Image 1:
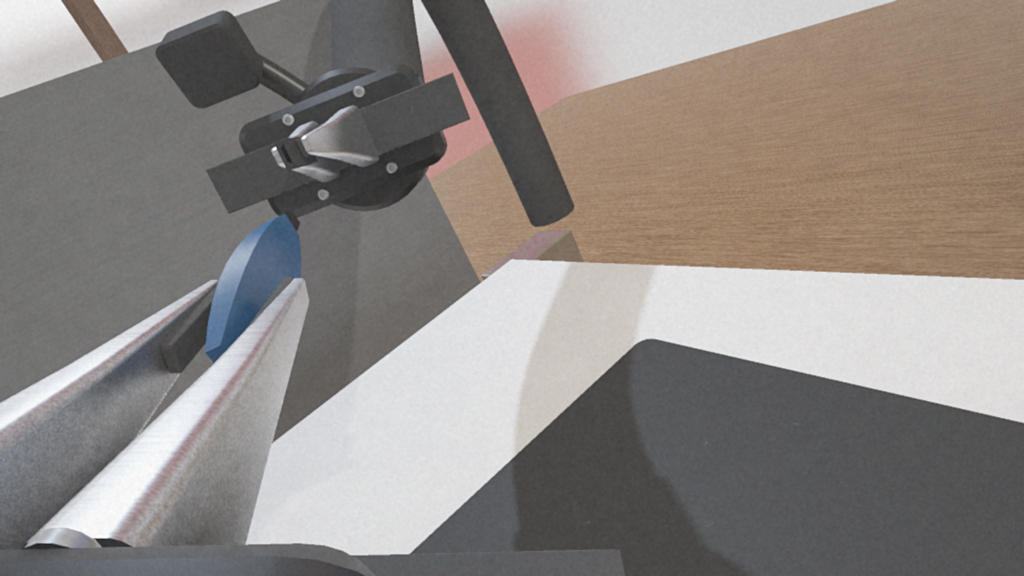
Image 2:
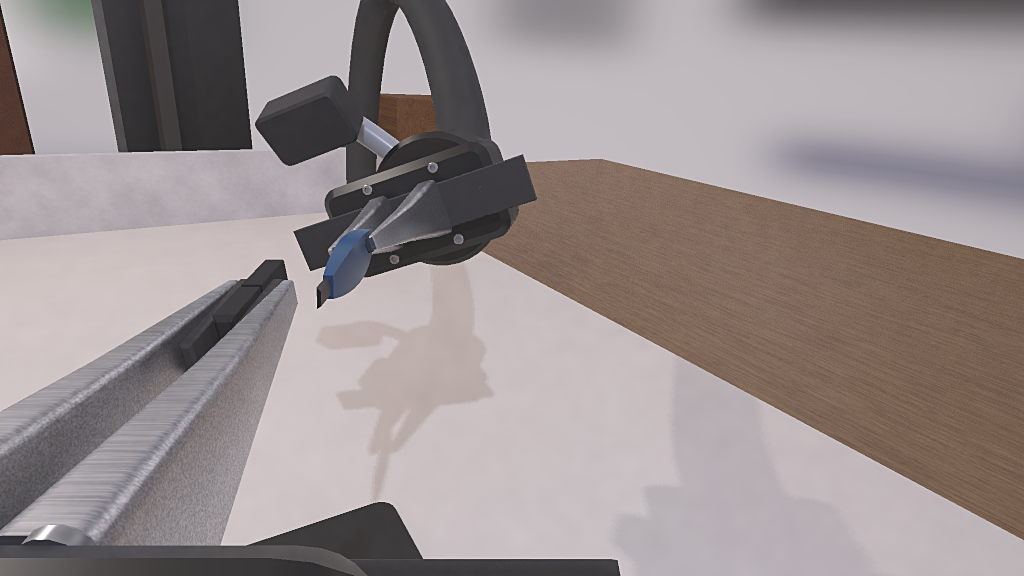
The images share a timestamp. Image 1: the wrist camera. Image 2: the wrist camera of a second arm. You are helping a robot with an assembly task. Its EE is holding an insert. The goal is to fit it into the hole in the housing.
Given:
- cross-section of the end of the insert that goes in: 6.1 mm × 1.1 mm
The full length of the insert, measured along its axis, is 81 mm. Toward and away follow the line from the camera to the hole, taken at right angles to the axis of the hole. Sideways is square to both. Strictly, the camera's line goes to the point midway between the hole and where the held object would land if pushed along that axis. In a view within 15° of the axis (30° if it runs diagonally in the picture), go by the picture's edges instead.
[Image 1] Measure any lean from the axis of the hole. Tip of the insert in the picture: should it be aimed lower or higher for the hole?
lower
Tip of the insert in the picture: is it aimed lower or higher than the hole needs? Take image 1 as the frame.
higher
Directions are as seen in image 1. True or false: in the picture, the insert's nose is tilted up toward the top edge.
True
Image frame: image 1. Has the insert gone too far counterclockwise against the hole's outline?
Yes
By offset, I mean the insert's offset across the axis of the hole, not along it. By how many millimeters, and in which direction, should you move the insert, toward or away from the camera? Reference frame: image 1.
2.7 mm away from the camera
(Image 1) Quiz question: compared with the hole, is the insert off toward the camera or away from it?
Toward it
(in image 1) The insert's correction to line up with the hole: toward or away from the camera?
Away
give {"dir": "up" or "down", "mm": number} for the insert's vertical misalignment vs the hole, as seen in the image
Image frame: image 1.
{"dir": "down", "mm": 17.2}
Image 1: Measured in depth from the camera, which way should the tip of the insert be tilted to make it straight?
Toward the camera
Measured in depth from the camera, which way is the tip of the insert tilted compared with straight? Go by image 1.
Away from the camera
